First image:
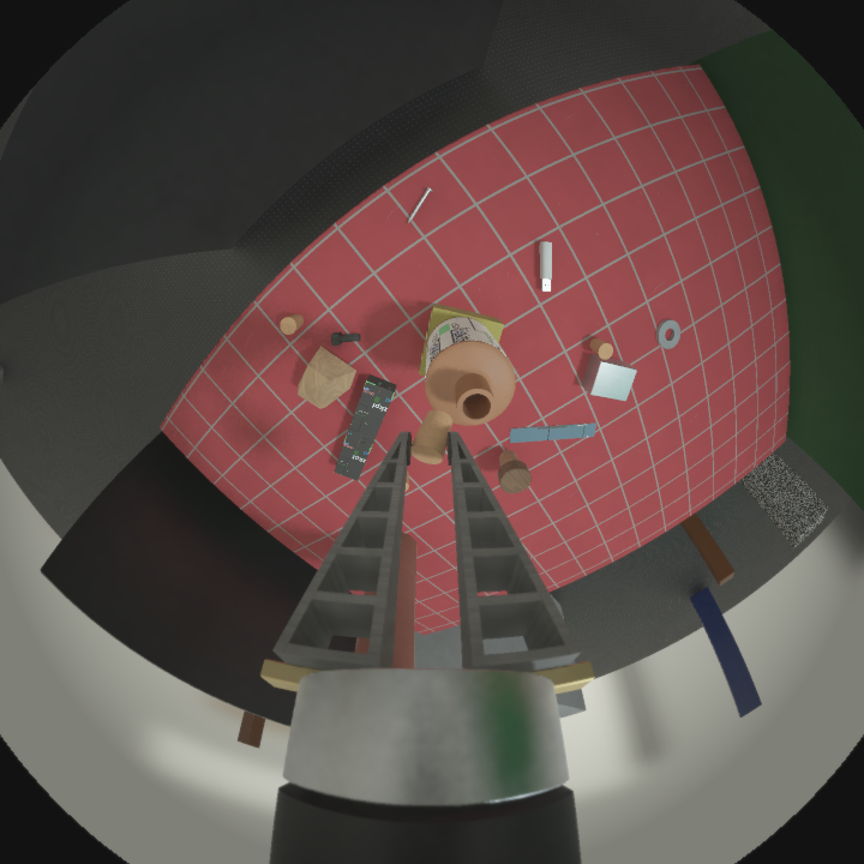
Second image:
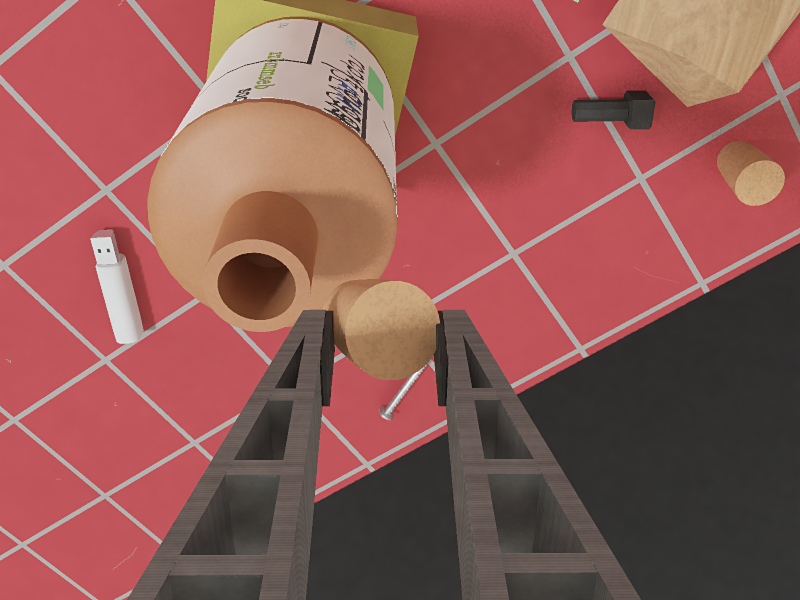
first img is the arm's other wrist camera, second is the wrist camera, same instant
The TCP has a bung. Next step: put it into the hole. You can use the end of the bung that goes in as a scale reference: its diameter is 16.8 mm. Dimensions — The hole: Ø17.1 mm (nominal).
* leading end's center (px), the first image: (439, 418)
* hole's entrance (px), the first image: (476, 406)
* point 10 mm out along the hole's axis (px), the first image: (478, 414)
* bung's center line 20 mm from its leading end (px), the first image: (428, 448)
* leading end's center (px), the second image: (356, 315)
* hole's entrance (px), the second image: (256, 287)
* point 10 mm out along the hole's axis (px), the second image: (250, 311)
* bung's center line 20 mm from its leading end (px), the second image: (386, 327)
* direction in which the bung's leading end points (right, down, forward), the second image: [-0.32, -0.09, 0.94]
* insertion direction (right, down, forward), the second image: [-0.02, -0.52, 0.86]
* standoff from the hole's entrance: 13.1 mm
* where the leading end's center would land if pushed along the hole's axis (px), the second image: (358, 283)
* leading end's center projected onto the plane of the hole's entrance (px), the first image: (439, 407)

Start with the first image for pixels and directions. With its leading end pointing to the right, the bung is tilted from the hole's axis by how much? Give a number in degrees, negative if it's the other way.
22

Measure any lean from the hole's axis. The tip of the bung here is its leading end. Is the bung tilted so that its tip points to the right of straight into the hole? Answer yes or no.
yes

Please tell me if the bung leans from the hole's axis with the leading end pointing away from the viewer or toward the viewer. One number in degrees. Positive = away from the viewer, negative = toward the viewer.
-22

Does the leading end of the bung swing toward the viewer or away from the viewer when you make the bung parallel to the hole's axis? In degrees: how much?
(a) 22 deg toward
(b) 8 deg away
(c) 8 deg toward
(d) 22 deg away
d

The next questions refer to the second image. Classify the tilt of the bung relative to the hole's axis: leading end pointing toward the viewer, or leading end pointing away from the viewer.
away
